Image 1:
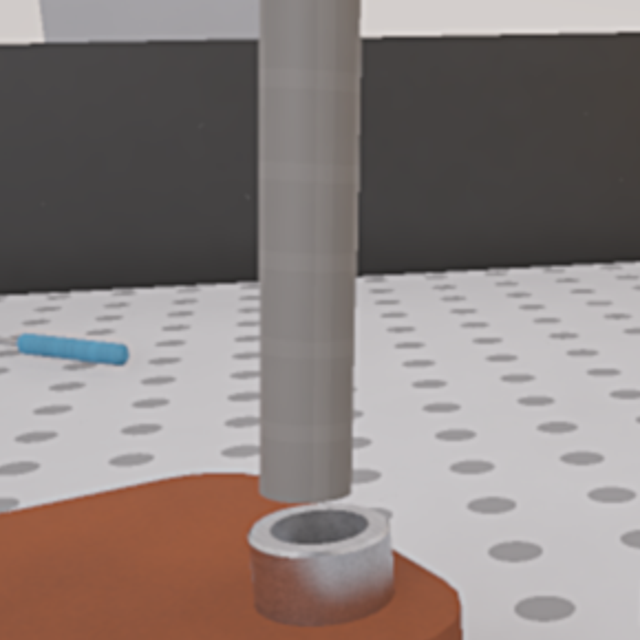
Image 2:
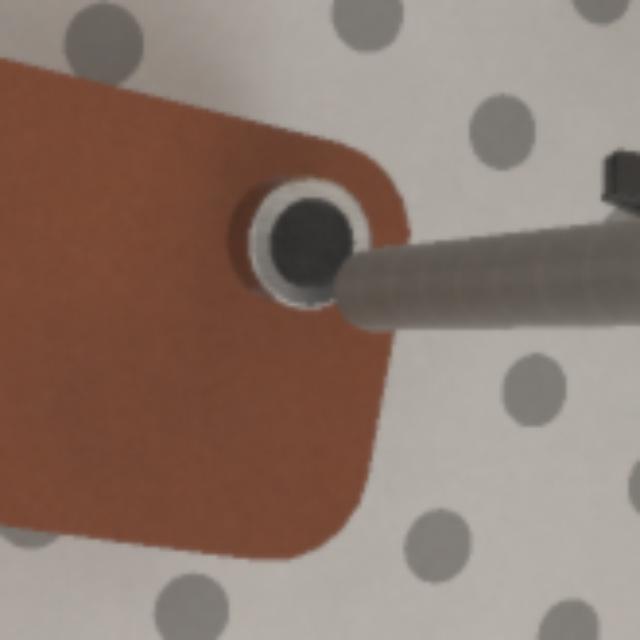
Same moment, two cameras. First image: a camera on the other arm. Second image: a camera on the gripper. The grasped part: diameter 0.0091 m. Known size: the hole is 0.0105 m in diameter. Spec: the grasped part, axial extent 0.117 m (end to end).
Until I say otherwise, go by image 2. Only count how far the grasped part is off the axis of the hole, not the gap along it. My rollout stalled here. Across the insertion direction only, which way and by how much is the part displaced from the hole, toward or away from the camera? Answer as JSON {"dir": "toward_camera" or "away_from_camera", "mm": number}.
{"dir": "away_from_camera", "mm": 5}
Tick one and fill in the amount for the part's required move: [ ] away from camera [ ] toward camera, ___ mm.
Toward camera, 5 mm
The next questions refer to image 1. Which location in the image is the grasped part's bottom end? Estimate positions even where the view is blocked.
(305,490)
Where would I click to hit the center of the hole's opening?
(319,526)
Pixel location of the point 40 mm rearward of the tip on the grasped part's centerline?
(309,68)
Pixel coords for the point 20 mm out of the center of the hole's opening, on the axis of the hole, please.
(305,341)
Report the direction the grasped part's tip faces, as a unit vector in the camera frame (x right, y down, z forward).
[-0.05, 0.97, 0.24]
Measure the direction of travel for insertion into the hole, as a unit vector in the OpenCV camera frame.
[0.02, 0.95, 0.31]
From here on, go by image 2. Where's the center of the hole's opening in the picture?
(312,243)
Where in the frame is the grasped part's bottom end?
(371,290)
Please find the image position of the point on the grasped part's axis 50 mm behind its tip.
(601,274)
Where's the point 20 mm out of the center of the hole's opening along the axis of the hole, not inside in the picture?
(382,253)
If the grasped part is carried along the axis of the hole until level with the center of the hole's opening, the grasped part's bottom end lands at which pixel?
(349,285)
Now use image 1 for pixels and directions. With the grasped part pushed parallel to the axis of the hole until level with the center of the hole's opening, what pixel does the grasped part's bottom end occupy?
(310,551)
